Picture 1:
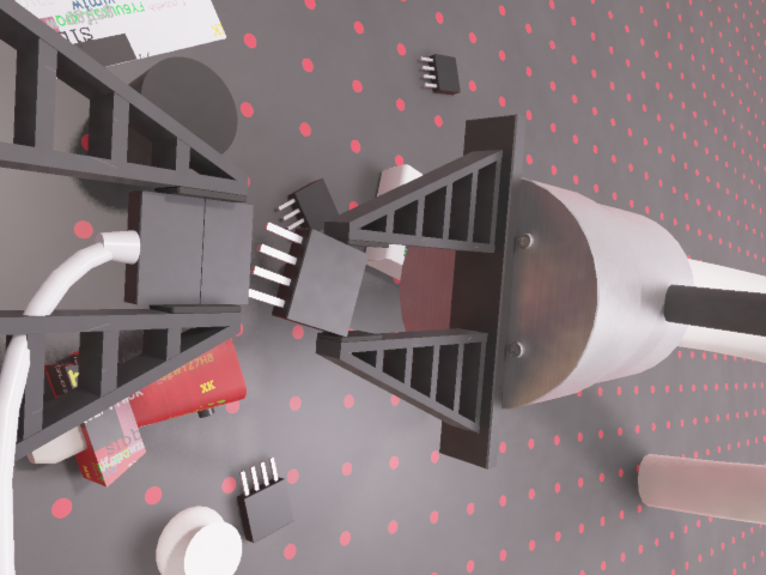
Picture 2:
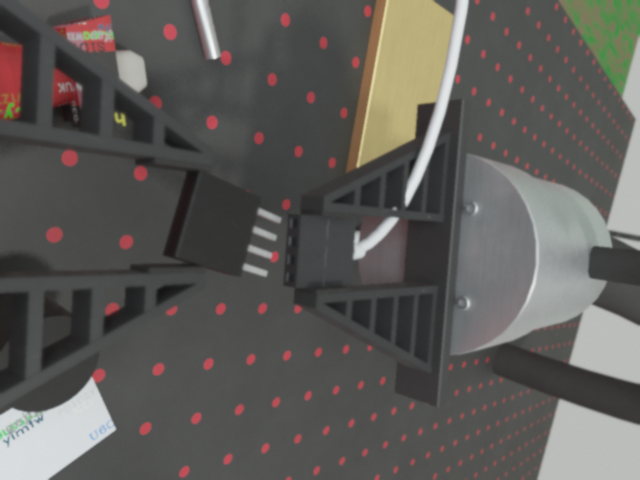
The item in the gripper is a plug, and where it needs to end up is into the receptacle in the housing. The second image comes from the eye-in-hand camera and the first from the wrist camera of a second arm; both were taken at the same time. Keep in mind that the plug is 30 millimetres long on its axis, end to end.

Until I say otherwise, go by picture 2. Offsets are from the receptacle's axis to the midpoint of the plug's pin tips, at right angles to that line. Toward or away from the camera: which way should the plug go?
Toward the camera
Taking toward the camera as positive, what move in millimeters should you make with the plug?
2.6 mm
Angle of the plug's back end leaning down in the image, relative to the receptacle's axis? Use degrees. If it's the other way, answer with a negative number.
-14.8
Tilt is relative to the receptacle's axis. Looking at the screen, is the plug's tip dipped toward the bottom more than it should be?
Yes
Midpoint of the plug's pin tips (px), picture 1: (256, 258)
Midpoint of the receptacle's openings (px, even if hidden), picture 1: (243, 254)
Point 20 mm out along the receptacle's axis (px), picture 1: (315, 258)
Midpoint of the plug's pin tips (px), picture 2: (272, 246)
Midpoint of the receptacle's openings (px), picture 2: (291, 250)
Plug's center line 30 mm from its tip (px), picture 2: (181, 212)
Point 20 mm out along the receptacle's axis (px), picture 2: (234, 250)
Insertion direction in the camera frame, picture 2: [0.69, 0.02, 0.72]
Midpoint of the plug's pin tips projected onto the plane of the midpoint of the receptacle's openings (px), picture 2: (285, 247)
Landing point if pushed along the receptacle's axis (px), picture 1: (236, 257)
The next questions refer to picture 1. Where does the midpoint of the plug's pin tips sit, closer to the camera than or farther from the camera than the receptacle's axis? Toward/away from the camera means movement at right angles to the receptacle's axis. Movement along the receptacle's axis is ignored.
Farther
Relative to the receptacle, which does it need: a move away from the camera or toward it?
toward
